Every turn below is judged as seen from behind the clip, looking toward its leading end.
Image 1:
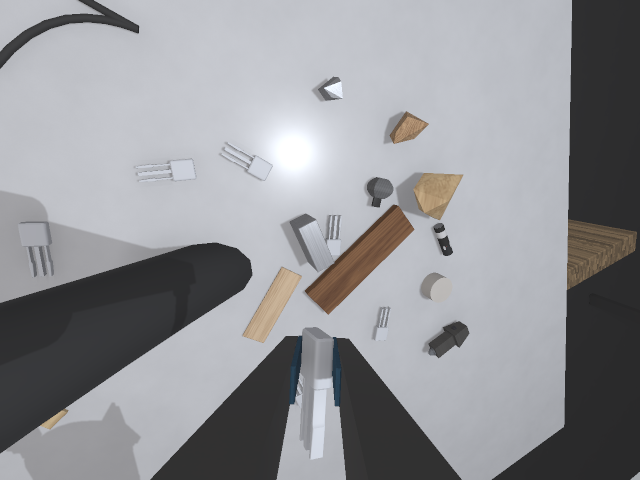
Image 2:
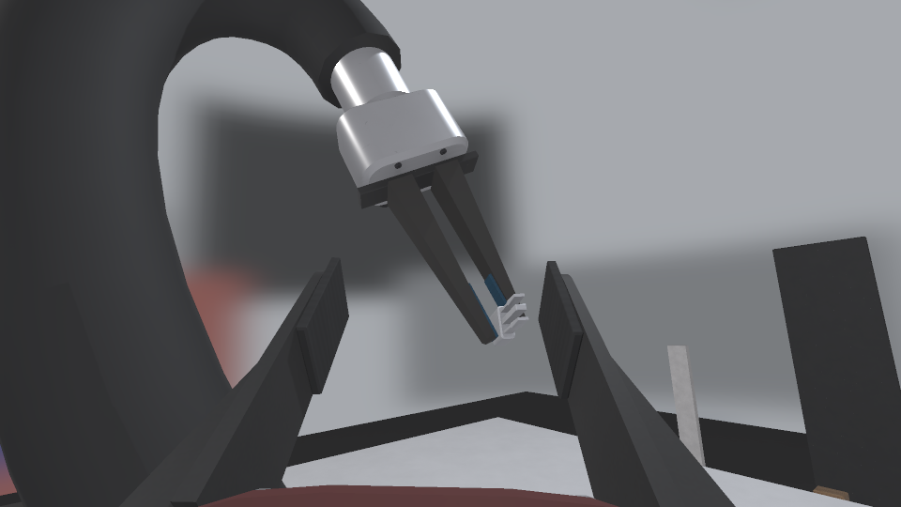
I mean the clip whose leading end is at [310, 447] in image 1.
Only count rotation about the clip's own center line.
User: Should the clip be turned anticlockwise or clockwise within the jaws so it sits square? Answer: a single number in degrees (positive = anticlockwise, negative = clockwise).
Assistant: -22

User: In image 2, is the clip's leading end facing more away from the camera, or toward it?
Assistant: toward
